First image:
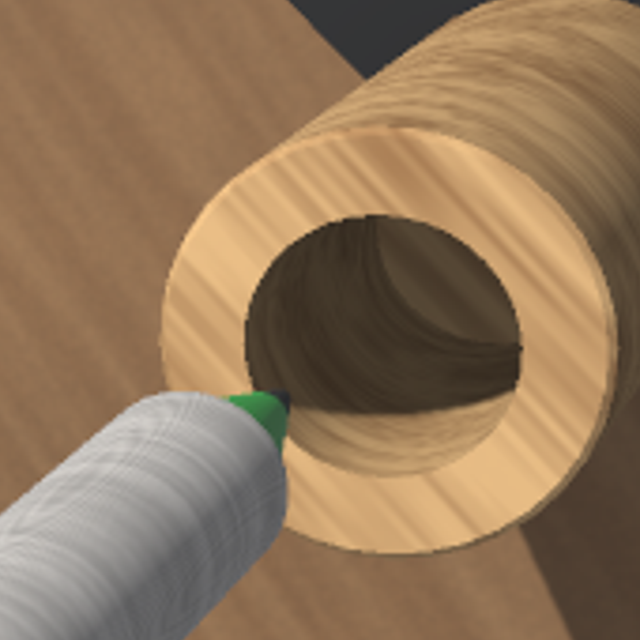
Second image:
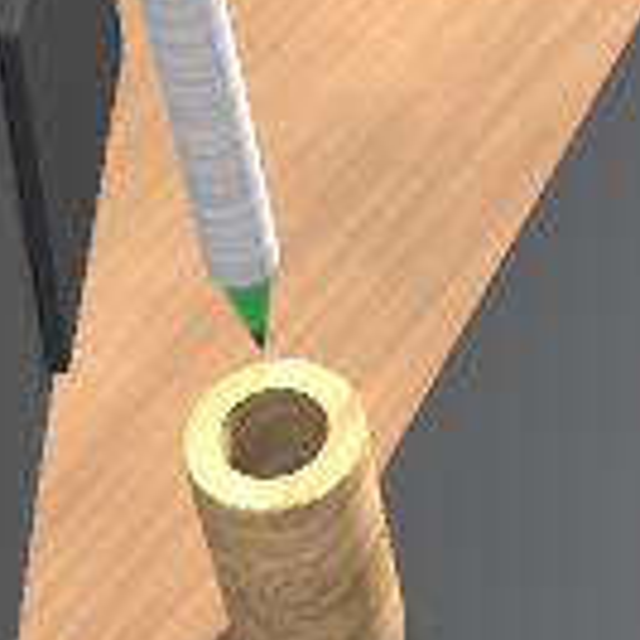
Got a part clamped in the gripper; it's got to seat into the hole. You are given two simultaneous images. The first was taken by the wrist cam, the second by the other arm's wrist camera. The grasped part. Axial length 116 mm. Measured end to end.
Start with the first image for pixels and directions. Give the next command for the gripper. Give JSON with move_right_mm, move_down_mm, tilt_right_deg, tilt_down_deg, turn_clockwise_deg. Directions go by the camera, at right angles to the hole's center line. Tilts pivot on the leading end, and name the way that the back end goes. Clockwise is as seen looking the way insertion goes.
{"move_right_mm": 1.2, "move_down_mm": 1.1, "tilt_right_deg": 0, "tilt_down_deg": 0, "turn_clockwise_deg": 0}
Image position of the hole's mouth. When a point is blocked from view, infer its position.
(380, 347)
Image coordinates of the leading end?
(281, 398)
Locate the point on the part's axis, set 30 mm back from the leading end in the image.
(100, 570)
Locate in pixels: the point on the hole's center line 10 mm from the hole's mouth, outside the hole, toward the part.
(334, 393)
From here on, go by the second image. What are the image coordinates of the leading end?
(261, 345)
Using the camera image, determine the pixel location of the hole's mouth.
(273, 432)
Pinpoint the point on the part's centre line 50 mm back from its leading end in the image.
(196, 64)
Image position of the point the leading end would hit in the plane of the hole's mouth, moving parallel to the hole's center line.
(279, 422)
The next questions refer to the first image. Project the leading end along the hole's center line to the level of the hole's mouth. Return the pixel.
(359, 323)
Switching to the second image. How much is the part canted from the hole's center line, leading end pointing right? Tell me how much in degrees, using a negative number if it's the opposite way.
0
